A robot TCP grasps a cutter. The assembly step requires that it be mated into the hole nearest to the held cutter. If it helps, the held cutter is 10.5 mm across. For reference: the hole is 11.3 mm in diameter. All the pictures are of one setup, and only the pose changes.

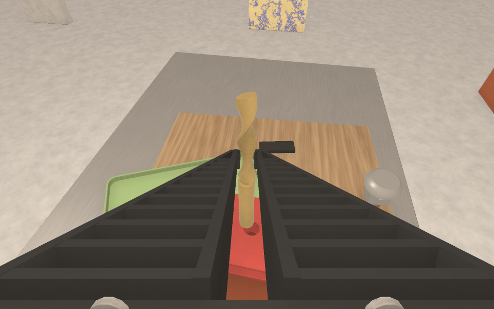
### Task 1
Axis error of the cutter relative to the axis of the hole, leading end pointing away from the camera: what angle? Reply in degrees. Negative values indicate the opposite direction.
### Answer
0.0

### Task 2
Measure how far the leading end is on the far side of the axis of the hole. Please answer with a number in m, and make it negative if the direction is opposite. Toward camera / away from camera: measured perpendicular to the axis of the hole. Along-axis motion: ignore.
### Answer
0.000
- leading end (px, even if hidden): (246,222)
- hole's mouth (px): (252,227)
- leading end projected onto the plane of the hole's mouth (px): (246,228)

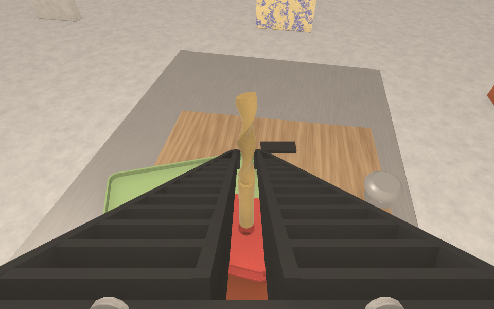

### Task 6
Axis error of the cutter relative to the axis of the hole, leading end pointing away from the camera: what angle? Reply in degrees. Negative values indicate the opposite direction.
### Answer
-0.1

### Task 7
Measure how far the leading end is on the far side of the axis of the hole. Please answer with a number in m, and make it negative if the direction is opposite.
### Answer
0.000
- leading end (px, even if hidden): (246,222)
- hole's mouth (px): (246,227)
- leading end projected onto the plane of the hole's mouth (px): (246,227)

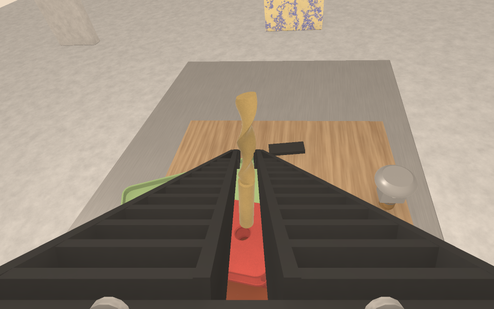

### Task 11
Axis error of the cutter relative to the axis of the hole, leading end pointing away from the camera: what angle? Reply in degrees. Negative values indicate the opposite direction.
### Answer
1.9

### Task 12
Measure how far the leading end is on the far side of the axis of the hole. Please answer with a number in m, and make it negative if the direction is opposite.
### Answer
0.002
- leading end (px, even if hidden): (246,222)
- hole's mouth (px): (242,232)
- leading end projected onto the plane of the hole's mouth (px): (247,229)

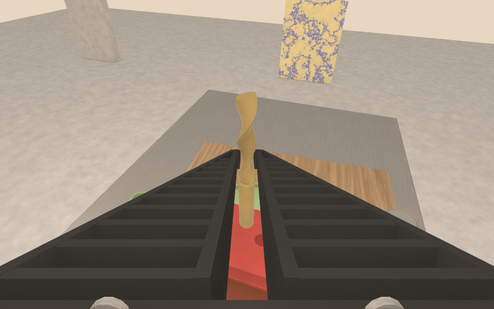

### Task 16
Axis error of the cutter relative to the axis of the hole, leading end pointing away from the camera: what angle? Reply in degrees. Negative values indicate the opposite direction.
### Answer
8.8

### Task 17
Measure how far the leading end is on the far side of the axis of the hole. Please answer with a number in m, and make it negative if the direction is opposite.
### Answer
-0.004
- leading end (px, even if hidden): (246,222)
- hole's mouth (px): (262,239)
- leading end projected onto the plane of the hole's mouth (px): (245,242)

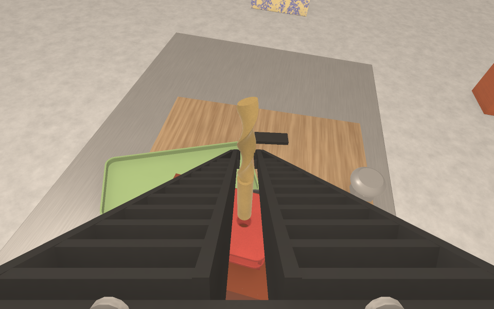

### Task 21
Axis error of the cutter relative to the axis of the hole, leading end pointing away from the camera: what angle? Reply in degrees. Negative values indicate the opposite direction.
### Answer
2.0

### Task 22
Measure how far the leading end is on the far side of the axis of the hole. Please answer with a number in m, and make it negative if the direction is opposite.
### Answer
-0.008
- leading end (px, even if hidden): (244,214)
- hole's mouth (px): (244,220)
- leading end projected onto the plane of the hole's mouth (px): (242,228)

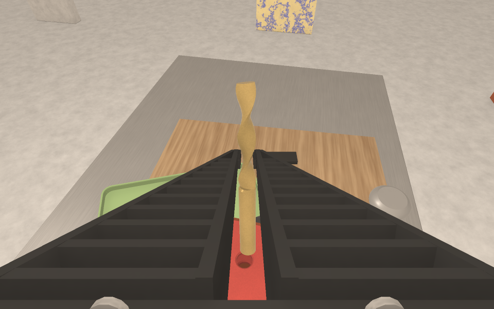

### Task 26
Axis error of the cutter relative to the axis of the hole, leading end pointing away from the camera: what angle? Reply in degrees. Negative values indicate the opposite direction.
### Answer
-20.3

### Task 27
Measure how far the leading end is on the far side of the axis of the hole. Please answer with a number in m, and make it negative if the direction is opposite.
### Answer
0.000
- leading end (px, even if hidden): (247,250)
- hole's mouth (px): (244,259)
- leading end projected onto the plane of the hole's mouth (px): (247,259)

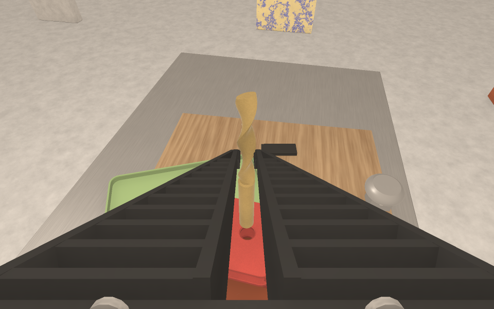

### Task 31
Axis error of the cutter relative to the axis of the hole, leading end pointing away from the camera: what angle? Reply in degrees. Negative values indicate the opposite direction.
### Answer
0.0

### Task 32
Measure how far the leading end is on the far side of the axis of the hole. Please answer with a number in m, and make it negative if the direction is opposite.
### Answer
0.002
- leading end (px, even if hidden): (246,222)
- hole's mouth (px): (247,232)
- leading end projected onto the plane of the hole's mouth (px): (246,230)

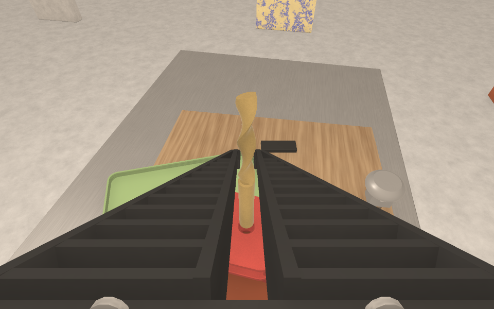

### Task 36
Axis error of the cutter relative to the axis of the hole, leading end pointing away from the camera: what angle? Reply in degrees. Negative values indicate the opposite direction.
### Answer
0.0

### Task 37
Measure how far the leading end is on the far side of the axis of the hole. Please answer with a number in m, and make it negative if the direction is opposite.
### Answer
0.000
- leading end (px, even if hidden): (246,222)
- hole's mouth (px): (246,226)
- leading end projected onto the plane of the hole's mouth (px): (246,226)
